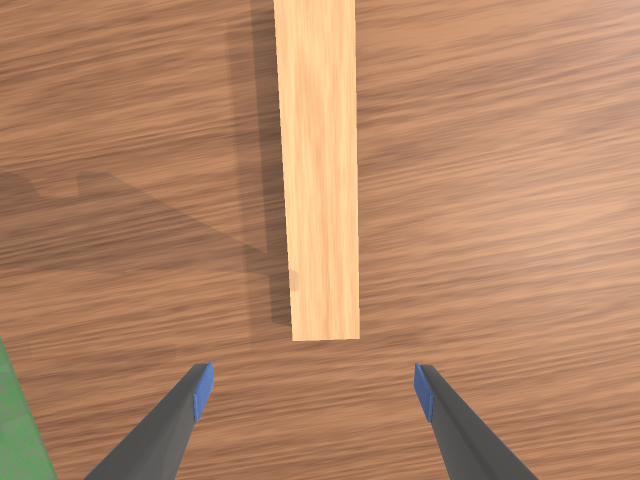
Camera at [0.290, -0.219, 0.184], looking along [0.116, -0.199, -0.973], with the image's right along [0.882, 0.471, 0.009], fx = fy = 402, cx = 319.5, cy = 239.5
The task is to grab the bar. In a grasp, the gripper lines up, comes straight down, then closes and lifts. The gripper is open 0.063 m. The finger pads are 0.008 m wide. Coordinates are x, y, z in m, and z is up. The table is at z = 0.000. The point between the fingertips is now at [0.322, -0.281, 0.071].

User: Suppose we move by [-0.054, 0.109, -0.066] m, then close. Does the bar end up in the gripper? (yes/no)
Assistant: yes
